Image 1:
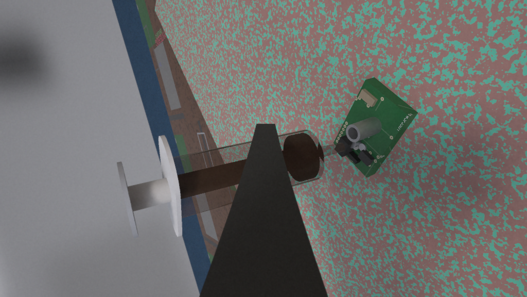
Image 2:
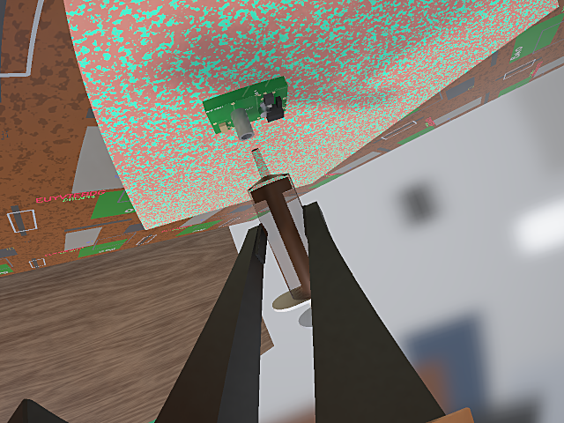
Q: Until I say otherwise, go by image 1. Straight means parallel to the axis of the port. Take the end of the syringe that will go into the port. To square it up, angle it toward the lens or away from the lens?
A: Away from the lens
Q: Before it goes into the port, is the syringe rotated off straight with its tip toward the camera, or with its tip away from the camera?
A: It's rotated with its tip toward the camera.
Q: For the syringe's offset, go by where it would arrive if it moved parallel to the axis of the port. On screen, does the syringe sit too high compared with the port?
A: No
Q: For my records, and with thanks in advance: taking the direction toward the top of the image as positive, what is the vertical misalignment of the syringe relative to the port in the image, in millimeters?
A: -4.1 mm
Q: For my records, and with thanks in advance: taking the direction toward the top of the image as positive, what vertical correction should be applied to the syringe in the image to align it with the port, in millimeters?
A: +4.1 mm
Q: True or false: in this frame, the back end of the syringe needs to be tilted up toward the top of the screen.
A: False
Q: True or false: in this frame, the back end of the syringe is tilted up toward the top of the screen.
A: True
